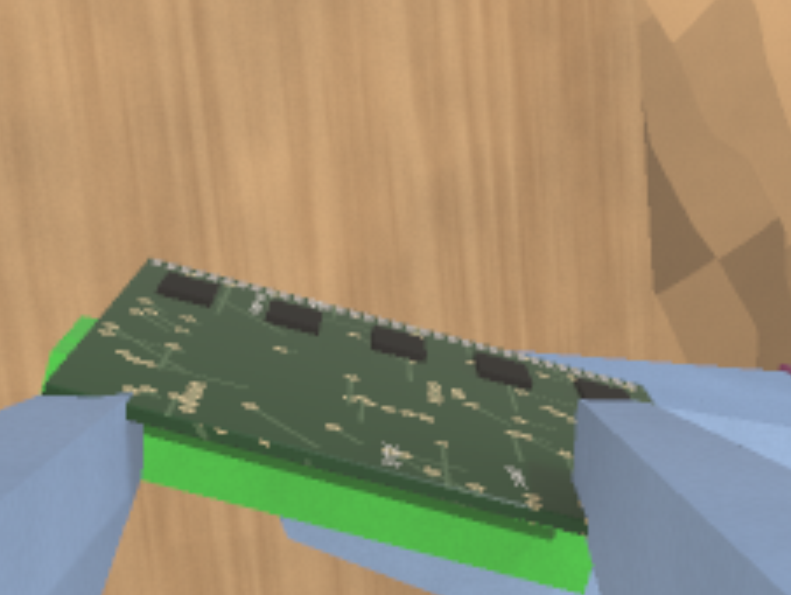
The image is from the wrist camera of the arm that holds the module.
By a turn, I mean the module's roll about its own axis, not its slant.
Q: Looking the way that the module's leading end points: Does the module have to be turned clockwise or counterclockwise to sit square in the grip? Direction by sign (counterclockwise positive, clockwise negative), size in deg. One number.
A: 12.8
